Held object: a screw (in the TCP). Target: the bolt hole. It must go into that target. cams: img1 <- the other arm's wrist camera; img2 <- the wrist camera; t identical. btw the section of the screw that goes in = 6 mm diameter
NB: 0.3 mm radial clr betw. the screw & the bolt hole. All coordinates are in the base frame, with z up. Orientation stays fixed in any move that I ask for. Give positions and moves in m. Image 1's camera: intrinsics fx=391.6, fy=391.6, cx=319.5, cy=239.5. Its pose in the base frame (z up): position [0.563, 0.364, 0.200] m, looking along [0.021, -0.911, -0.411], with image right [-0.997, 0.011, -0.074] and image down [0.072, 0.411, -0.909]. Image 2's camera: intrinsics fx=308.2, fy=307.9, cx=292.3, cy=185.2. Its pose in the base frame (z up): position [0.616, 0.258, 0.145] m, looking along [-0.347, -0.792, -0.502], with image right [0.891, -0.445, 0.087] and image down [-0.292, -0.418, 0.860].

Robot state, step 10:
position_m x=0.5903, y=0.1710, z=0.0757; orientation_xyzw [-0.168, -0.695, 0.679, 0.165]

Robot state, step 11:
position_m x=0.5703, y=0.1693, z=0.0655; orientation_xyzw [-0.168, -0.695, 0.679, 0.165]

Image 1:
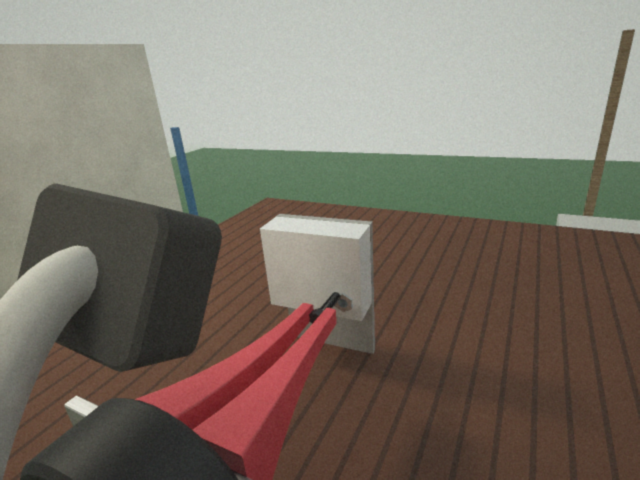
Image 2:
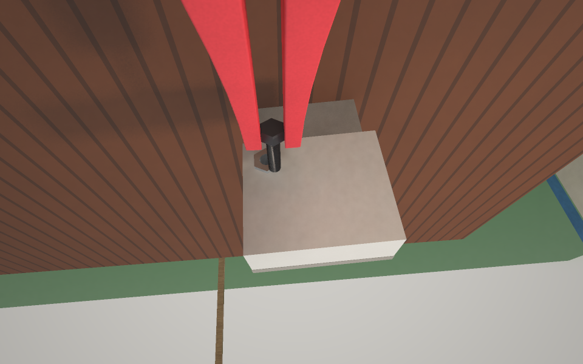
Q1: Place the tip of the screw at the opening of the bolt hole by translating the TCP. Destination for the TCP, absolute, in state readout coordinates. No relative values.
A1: x=0.5667, y=0.1705, z=0.0601
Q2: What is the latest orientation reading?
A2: [-0.168, -0.695, 0.679, 0.165]
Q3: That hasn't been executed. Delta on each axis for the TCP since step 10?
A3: x=-0.0200, y=-0.0017, z=-0.0102
